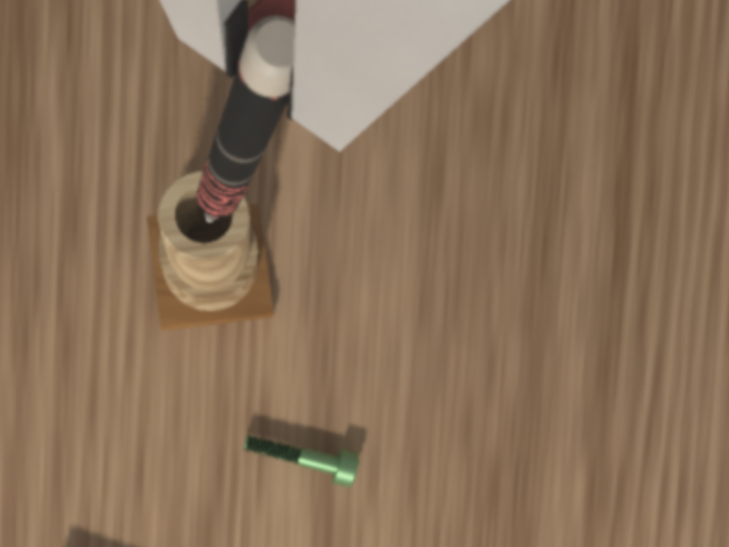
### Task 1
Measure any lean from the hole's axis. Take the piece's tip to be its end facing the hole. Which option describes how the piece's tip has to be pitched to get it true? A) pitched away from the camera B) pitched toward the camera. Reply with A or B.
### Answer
B
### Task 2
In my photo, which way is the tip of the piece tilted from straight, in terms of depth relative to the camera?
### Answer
Away from the camera
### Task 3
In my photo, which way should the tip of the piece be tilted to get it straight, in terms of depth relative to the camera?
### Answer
Toward the camera
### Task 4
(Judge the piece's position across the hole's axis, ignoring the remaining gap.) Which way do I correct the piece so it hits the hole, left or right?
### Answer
left
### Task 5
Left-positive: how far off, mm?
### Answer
-1 mm
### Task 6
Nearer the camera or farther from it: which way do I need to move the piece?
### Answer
Farther from it.
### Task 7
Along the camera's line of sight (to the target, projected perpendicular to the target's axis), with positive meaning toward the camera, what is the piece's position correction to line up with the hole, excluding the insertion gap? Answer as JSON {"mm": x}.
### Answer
{"mm": -9}
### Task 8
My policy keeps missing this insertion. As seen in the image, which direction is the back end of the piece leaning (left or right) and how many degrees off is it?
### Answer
Right, 7 degrees
